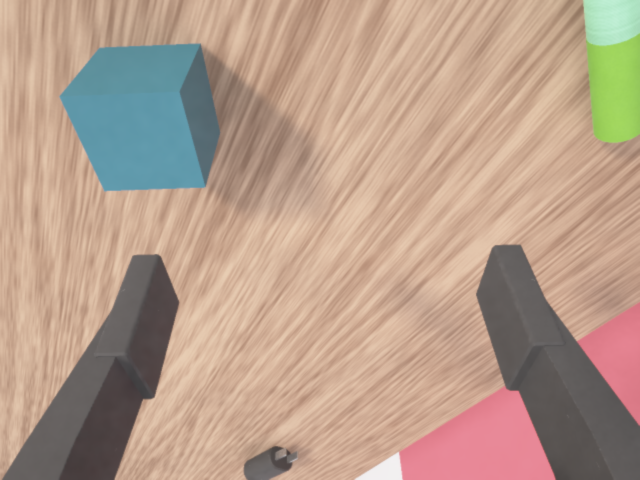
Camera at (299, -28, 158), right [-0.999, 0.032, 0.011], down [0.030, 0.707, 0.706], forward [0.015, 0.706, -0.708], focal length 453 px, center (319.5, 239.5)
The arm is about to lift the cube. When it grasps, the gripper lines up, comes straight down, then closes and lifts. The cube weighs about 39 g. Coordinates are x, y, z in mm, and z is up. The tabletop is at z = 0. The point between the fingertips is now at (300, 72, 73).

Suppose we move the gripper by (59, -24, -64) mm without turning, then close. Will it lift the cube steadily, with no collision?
Yes.

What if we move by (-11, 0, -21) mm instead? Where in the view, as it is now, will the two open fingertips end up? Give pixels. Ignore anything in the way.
(218, 227) and (498, 219)

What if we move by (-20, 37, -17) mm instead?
(260, 306) and (502, 300)

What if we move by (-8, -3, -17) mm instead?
(207, 229) and (496, 221)

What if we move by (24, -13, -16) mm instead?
(89, 211) and (396, 202)
